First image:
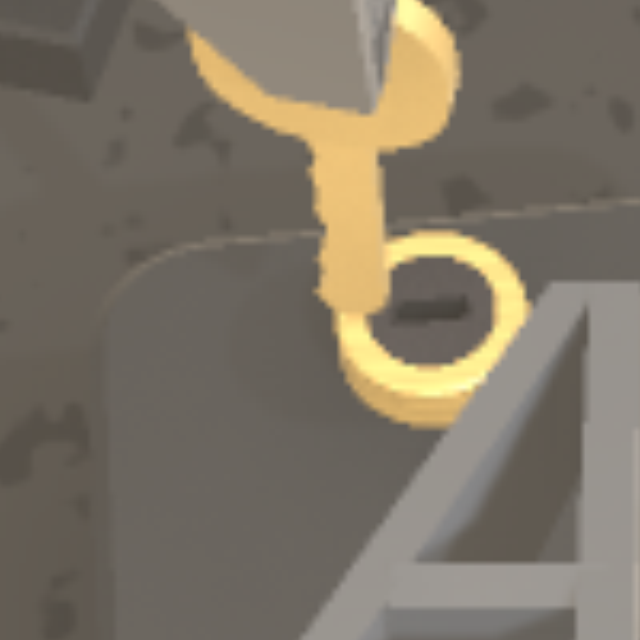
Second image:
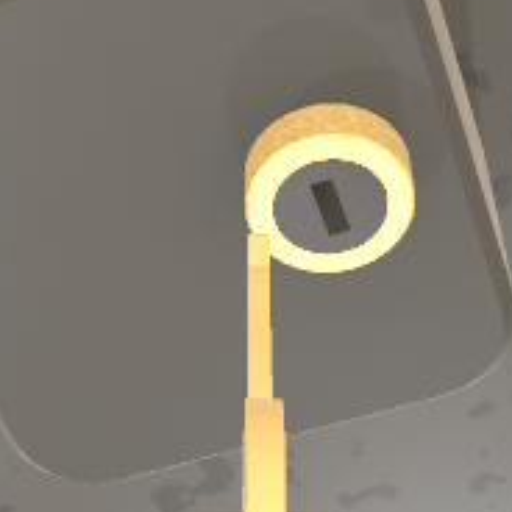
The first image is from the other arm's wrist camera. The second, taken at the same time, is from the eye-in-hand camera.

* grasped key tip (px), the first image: (353, 306)
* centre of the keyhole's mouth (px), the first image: (431, 310)
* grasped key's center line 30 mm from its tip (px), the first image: (333, 131)
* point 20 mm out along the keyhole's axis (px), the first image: (422, 199)
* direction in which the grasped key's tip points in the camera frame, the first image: [-0.03, 0.55, 0.83]
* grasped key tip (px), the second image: (257, 241)
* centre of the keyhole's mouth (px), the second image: (330, 207)
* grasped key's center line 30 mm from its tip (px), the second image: (260, 440)
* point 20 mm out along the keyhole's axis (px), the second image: (341, 321)
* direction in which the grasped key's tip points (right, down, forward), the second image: [0.02, -0.70, 0.72]
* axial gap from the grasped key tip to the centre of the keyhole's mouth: 12.6 mm
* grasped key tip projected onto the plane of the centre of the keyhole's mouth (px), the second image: (254, 171)
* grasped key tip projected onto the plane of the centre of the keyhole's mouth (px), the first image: (361, 374)
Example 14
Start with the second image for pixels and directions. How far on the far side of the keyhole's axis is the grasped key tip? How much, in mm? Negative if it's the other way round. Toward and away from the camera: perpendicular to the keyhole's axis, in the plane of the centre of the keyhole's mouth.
-5.6
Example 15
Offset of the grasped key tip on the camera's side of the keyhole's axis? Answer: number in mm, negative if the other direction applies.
5.6
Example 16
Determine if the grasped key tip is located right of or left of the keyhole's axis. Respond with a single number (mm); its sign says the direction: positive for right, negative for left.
-8.1
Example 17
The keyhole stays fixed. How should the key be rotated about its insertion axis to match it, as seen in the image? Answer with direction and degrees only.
counterclockwise 20 degrees
